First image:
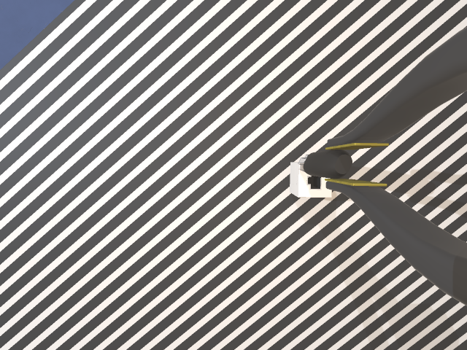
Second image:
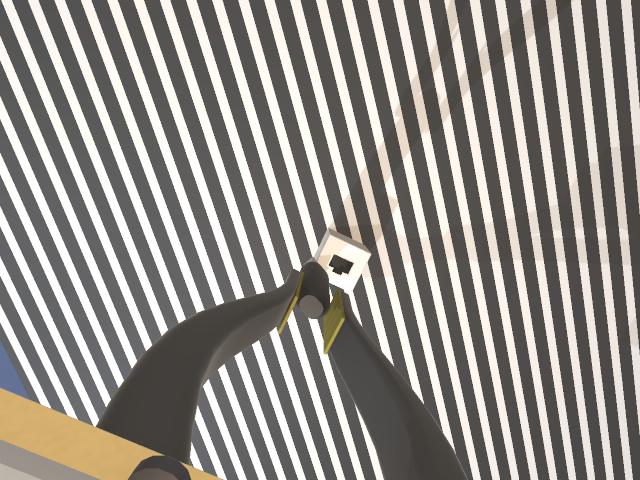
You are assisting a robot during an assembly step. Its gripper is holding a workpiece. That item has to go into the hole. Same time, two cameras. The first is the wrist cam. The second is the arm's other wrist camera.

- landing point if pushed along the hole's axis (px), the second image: (315, 267)
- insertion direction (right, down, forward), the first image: [-0.01, -0.08, 1.00]
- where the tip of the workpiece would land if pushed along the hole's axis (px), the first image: (305, 163)
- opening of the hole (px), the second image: (341, 264)
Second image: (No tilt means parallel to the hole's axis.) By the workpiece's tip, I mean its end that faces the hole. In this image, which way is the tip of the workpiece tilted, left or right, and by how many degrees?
Right, 1.5 degrees
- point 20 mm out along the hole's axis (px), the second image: (344, 274)
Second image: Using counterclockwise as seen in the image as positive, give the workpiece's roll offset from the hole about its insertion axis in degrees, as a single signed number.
-24.2
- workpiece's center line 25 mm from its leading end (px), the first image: (318, 164)
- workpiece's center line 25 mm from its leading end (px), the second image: (313, 281)
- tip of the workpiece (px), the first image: (306, 163)
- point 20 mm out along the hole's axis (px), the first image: (327, 183)
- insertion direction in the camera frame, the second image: [-0.02, -0.18, 0.98]
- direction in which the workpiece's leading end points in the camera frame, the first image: [0.00, -0.05, 1.00]
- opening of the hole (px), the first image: (315, 180)
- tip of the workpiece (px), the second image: (315, 268)
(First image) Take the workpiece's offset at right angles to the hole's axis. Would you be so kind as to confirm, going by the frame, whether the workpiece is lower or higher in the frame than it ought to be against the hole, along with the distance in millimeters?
Higher, 10.4 mm
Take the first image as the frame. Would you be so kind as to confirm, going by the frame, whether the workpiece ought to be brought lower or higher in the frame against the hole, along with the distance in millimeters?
Lower, 10.4 mm
